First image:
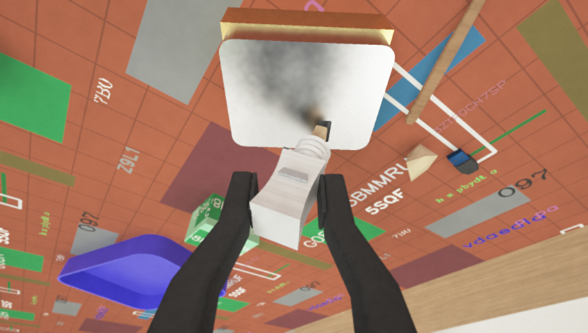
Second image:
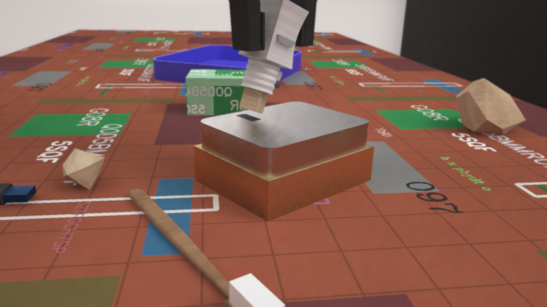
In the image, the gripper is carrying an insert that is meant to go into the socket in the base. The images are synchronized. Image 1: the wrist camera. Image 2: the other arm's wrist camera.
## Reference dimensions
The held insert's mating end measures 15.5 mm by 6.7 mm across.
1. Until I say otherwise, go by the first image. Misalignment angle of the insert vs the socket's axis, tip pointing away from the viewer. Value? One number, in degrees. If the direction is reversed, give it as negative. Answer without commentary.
+4
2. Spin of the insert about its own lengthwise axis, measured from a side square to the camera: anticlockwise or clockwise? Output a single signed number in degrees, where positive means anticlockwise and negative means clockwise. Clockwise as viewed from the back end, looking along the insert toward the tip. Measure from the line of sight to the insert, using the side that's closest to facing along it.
+15
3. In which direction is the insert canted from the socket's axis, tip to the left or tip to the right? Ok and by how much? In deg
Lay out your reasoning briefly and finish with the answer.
Tip at (320, 136)
50 mm back along its center line: (287, 202)
If it were straight, that would be at (327, 208)
The difference has a component of 39.1 px to the left
At about 2.2 px/mm, that's 39.1 / 2.2 = 17.8 mm
Its back end leans asin(17.8 / 50) = 21° that way, so its tip points to the right
Final answer: Right, 21°
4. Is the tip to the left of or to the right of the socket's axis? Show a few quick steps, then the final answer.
Tip at (320, 136), socket at (323, 131)
Gap along the axis ≈ 3.9 mm
Pushed straight in, it lands at (320, 132)
Its miss has a component of 3.4 px to the left
Scale that way ≈ 1.73 px/mm
Offset = 3.4 / 1.73 = 2.0 mm
Final answer: Left
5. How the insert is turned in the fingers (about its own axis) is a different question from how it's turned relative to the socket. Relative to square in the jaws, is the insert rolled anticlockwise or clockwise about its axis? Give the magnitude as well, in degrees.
0°
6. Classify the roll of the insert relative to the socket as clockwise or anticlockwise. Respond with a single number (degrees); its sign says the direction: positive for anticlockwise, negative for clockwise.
0
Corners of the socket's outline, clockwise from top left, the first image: (319, 120), (332, 120), (328, 142), (316, 141)
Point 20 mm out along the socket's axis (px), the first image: (326, 155)
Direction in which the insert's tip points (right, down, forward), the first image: [0.37, -0.67, 0.64]
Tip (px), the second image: (250, 110)
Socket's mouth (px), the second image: (248, 117)
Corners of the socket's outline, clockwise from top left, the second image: (235, 115), (244, 113), (261, 119), (252, 121)
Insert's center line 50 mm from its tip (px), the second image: (274, 28)
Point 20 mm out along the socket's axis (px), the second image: (248, 84)
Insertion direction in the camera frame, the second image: [-0.02, 0.94, 0.34]
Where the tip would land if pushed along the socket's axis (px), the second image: (250, 116)
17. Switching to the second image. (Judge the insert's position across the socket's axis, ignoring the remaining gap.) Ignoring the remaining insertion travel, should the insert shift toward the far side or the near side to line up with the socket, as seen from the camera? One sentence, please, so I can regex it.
It should shift toward the near side.
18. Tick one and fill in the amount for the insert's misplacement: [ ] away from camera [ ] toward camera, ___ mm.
Away from camera, 1.5 mm
